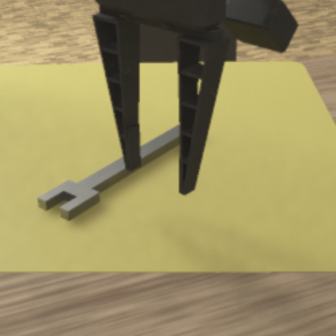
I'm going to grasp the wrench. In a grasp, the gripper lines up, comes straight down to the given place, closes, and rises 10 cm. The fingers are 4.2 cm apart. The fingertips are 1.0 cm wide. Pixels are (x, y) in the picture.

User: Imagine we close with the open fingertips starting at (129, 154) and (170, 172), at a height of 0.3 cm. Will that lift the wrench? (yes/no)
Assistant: yes
